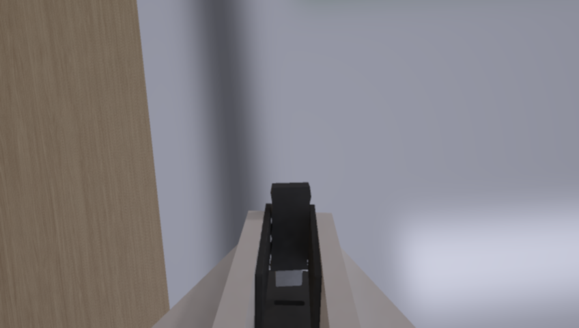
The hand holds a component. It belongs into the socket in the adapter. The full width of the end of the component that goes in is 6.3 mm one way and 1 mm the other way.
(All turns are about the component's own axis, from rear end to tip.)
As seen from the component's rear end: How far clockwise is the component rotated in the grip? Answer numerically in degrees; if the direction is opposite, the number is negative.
-7
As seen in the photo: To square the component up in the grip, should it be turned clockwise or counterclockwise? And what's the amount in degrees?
Clockwise, 7°
